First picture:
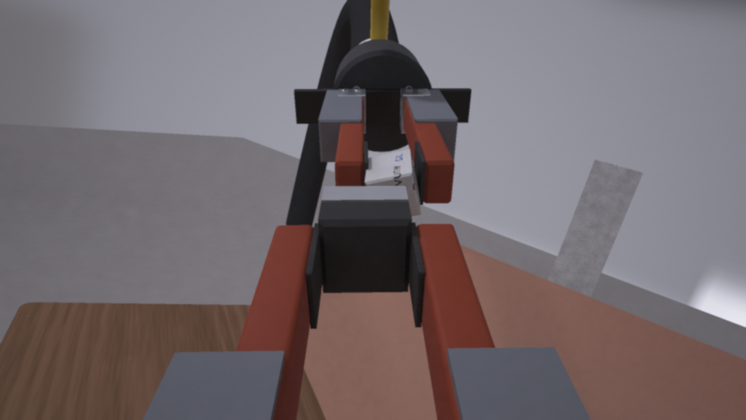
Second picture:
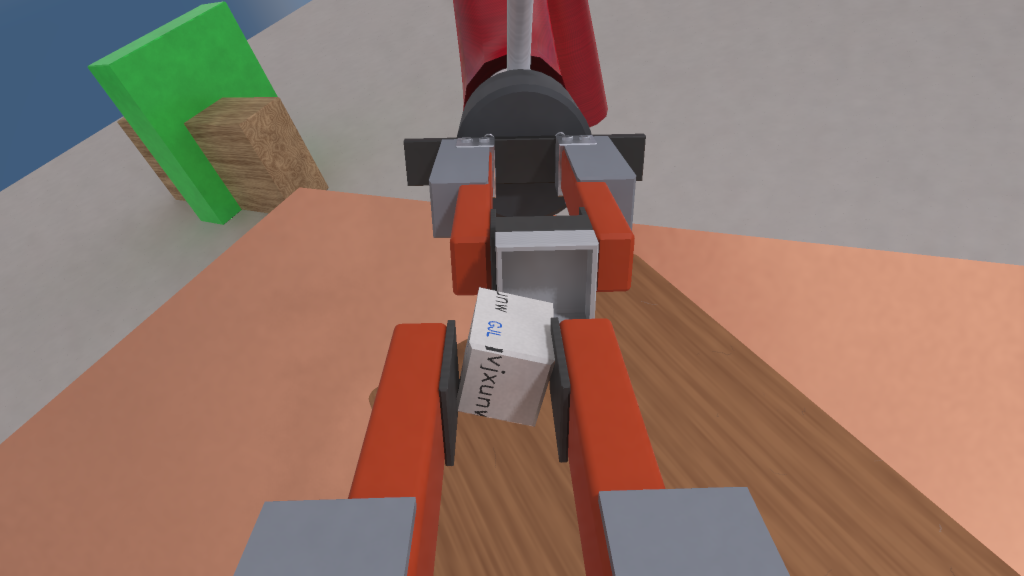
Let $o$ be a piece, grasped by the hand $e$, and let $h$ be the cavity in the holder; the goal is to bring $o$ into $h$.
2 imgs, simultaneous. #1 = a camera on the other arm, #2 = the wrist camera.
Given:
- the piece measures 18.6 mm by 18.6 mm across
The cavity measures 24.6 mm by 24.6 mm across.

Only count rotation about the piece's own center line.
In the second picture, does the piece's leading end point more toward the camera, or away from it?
away
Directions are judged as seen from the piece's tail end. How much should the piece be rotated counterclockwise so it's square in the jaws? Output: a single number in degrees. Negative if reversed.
14
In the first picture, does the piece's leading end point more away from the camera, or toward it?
toward
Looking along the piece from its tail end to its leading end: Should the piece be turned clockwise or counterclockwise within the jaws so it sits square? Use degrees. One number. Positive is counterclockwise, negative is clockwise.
14
